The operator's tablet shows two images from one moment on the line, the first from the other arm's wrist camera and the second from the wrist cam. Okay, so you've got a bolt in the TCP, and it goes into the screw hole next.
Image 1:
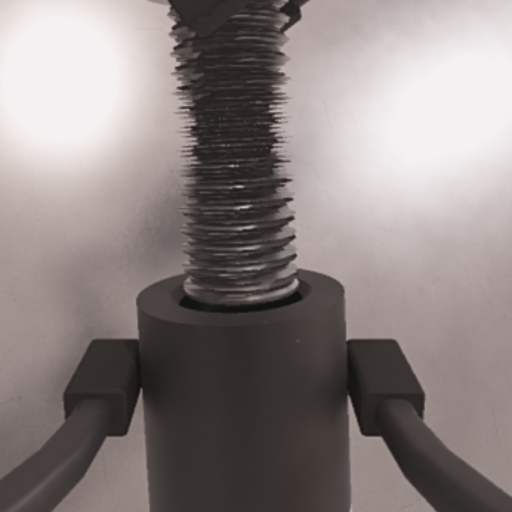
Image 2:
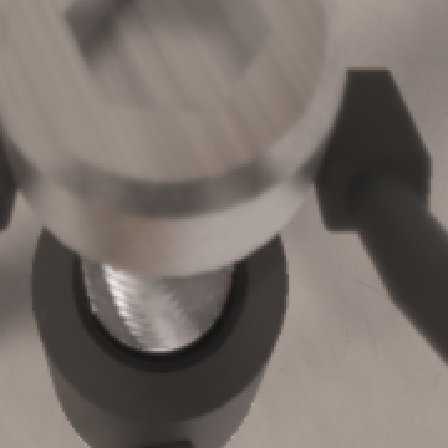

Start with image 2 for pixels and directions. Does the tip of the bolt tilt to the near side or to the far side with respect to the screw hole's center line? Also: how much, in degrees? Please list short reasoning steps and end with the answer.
If it were straight, the bolt would be seen about 17° from end-on
It's seen about 17° from end-on
Its rear end leans 17 - 17 = 0°
Answer: 0 degrees
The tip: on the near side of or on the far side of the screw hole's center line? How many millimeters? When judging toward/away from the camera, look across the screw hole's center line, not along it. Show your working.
Image 2: tip at (157, 273), screw hole at (160, 271)
Image 1: tip at (241, 289), screw hole at (240, 290)
Let g be the gap along the axis, d the offset away from image 2's camera, and s the offset to the right in image 2
s ≈ -0.4 mm
In image 2 it looks -0.2 mm out along the axis: 0.29 g + 0.96 d = -0.2
In image 1 it looks 0.0 mm out along the axis: 0.96 g + 0.05 d + 0.27 s = 0.0
Solving: g = 0.1 mm, d = -0.2 mm
Answer: Near side, 0.2 mm
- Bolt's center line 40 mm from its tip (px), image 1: (229, 51)
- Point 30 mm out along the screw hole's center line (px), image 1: (232, 113)
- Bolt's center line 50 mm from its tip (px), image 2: (164, 106)
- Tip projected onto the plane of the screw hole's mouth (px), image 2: (157, 273)
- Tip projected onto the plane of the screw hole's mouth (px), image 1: (241, 290)
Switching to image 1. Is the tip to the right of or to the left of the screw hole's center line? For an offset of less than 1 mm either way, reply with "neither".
neither
